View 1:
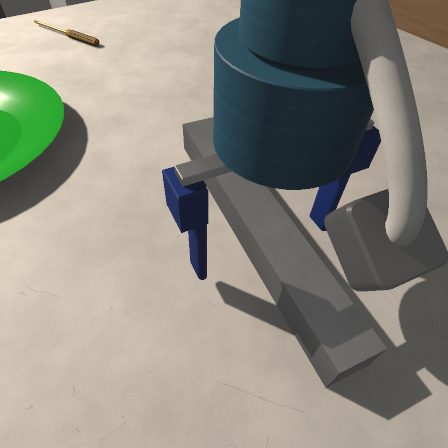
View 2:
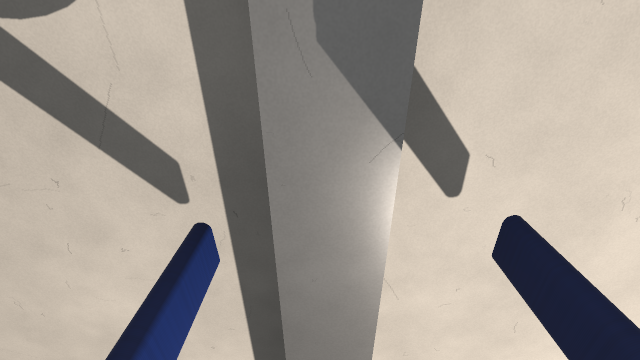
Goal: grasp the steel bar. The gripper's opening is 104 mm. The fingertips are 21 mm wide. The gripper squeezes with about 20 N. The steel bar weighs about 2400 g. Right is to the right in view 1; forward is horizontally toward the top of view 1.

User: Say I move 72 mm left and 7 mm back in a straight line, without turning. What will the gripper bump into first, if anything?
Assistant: The steel bar
